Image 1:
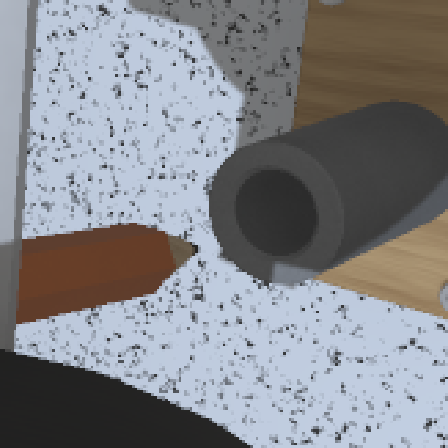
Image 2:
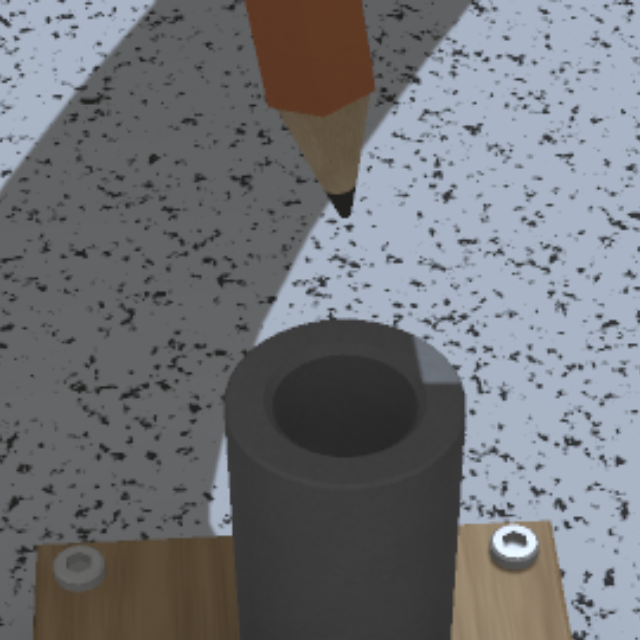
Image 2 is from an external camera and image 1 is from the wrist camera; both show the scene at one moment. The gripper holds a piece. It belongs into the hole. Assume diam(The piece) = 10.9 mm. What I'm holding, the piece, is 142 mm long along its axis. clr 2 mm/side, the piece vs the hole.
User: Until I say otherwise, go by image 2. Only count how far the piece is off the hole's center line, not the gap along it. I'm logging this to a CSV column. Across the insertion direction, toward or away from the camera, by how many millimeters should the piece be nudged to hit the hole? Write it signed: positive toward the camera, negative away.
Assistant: 1

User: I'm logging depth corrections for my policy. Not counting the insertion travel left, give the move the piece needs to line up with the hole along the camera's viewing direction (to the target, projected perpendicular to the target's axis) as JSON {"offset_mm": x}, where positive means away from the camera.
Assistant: {"offset_mm": -1}

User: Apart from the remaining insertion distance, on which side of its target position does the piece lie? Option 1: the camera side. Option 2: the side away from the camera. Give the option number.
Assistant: 2

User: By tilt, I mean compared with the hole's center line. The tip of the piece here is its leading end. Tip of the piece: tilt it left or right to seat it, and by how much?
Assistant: Left by 9°

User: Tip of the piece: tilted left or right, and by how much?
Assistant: Right by 9°
